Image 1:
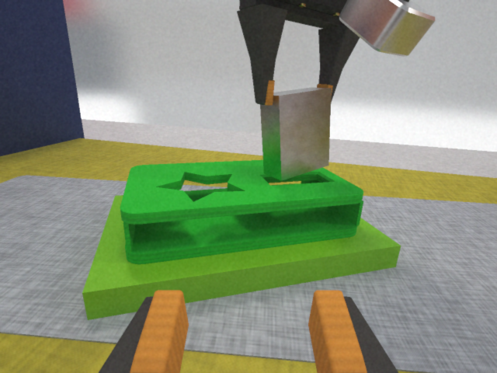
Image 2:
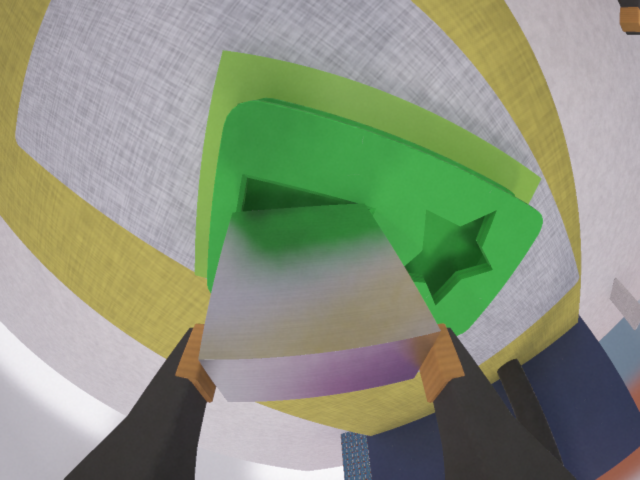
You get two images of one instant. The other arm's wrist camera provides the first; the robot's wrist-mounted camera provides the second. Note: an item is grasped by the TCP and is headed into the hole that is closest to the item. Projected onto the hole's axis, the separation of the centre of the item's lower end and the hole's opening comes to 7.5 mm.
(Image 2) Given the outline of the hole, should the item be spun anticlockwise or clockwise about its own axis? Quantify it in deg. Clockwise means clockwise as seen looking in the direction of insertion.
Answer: 17° clockwise
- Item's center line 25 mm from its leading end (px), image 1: (296, 141)
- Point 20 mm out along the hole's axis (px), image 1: (299, 156)
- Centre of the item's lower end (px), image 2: (300, 232)

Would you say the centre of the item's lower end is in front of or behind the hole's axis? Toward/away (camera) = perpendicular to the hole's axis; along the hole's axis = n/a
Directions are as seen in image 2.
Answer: Behind

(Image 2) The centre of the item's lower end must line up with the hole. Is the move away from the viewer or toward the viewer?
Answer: Toward
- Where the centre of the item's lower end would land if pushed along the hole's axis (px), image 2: (300, 224)
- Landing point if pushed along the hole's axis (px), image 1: (296, 177)
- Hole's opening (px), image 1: (296, 178)
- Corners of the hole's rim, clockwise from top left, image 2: (246, 179), (370, 211), (350, 256), (237, 229)

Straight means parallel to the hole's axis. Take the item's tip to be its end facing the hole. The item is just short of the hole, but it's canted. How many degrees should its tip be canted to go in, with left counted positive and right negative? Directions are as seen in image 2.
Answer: -7°

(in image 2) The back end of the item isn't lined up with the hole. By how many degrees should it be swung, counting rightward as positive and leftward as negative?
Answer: -7°
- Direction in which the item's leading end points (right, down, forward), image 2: [-0.14, -0.55, 0.82]
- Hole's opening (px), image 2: (302, 220)
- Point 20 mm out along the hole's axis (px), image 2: (300, 244)
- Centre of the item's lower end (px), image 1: (296, 169)
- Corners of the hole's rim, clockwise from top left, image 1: (262, 175), (317, 172), (332, 180), (272, 184)

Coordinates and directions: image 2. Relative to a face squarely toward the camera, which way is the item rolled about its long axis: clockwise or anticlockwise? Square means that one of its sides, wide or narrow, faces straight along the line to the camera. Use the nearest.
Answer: Clockwise
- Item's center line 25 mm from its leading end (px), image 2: (306, 270)

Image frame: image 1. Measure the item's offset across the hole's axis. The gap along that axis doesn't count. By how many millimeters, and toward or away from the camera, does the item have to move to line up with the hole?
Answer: 2 mm toward the camera.

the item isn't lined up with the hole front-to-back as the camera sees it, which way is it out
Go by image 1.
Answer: back, away from the camera
